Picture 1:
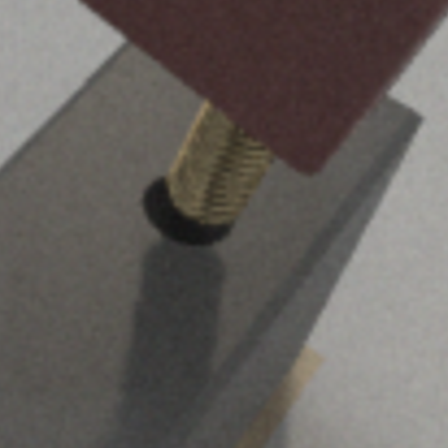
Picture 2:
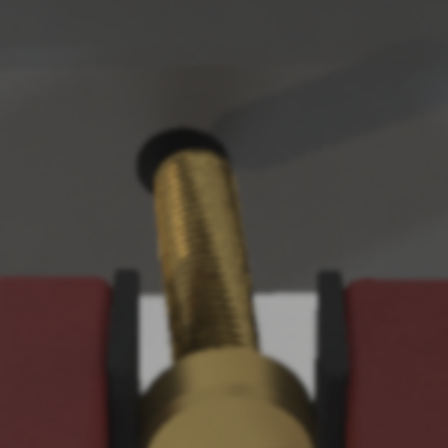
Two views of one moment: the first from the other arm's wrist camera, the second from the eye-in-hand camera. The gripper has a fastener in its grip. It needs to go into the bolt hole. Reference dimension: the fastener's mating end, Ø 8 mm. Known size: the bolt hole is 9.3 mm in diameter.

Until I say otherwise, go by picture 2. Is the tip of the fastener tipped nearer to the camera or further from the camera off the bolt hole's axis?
further

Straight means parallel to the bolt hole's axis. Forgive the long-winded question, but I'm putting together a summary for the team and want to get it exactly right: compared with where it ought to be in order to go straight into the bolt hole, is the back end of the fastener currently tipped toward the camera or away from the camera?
Toward
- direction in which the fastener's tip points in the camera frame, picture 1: [-0.25, 0.46, 0.85]
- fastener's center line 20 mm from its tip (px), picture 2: (209, 299)
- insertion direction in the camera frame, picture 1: [-0.21, 0.57, 0.80]
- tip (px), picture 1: (206, 191)

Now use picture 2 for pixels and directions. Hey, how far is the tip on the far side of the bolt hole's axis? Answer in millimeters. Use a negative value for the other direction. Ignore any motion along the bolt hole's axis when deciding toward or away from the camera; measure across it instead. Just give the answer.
-1.3
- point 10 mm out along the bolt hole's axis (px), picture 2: (181, 229)
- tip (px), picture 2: (194, 184)

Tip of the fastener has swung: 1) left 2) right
1
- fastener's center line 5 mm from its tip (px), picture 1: (222, 161)
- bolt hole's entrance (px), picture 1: (188, 209)
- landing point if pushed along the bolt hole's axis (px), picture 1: (193, 223)
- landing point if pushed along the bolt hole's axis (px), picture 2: (195, 155)
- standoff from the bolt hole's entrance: 4.6 mm
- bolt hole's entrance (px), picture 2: (183, 166)
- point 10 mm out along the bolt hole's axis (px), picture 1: (216, 138)

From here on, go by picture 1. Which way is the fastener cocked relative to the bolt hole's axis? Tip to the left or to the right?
left

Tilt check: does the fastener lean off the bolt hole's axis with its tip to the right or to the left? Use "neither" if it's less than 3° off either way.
left

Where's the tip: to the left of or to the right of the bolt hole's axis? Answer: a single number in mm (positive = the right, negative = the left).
0.9
